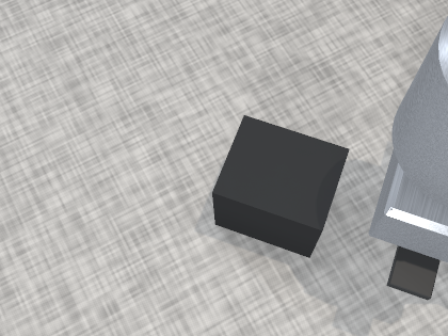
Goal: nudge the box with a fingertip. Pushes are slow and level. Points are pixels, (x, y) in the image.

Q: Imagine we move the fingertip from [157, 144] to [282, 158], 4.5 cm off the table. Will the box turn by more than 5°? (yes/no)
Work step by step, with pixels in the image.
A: In the image, it goes mostly right.
The center of mass is at [278, 189]. Projected to the push's height, it's at [280, 179].
The push's line passes above the center of mass.
Pushing right, above the center of mass, turns it clockwise.
Answer: yes
